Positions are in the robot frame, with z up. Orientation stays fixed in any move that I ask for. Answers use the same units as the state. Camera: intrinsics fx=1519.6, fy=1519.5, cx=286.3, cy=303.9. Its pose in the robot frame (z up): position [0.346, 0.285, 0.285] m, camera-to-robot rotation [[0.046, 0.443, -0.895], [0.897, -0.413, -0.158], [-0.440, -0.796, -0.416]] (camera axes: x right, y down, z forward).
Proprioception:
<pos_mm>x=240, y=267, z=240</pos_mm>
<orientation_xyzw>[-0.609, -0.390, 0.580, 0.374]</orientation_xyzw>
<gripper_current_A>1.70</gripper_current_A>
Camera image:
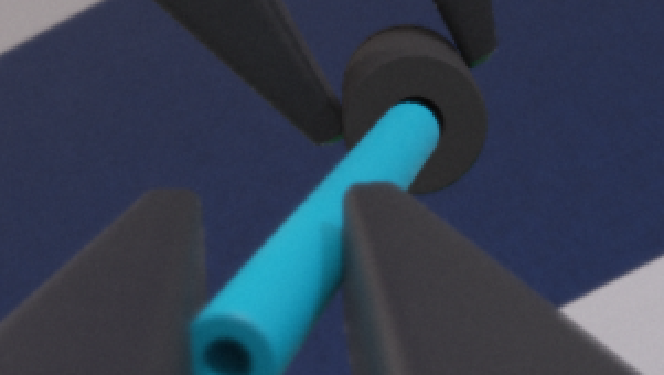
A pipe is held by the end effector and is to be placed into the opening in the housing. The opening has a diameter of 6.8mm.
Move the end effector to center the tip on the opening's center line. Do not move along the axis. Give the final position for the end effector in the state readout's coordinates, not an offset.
x=240, y=268, z=238
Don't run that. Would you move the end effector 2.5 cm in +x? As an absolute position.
x=265, y=267, z=240
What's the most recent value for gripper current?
1.70 A
